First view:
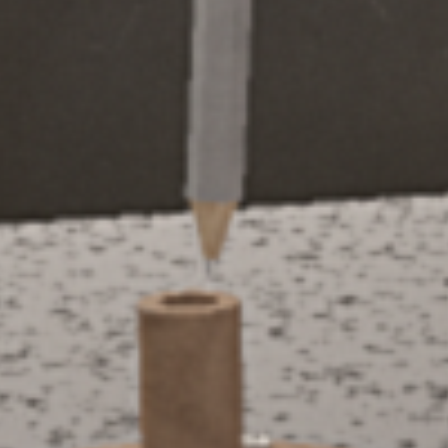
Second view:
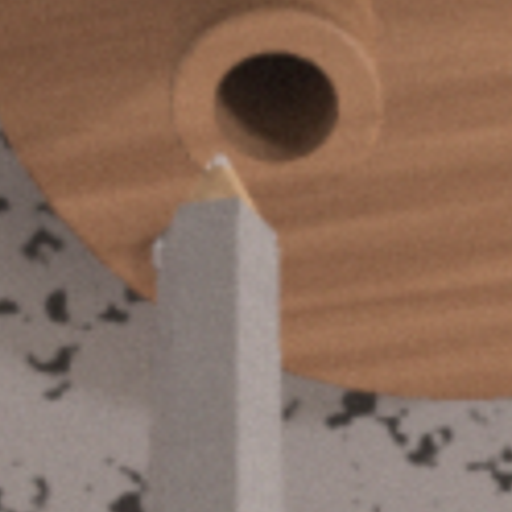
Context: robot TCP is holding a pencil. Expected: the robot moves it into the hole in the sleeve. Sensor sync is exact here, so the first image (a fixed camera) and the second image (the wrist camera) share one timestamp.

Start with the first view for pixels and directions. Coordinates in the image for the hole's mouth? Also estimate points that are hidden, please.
(189,300)
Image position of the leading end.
(210,278)
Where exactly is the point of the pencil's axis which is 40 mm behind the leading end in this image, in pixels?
(221,35)
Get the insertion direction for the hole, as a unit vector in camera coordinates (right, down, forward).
[0.02, 0.98, 0.18]
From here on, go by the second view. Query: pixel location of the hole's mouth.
(275,107)
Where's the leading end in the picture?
(219,159)
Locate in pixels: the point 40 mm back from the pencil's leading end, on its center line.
(214,448)
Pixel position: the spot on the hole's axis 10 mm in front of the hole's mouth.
(277,159)
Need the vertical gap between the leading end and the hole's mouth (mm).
4.5 mm
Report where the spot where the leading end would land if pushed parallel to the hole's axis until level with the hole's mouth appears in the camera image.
(220,135)
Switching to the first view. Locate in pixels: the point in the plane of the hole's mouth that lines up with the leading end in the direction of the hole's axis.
(211,305)
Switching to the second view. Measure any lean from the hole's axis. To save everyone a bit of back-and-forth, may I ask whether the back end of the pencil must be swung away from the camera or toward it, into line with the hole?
Toward
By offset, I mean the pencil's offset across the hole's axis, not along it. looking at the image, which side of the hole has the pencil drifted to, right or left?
left
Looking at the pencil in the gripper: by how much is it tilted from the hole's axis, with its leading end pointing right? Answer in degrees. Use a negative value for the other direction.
0
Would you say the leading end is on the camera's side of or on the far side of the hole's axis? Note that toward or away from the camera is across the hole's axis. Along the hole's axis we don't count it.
far side
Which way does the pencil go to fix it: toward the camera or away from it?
Toward the camera, 2.6 mm.
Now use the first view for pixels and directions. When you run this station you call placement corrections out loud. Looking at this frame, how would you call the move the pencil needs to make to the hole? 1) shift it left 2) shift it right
1
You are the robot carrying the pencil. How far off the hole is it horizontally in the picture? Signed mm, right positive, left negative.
+3.6 mm
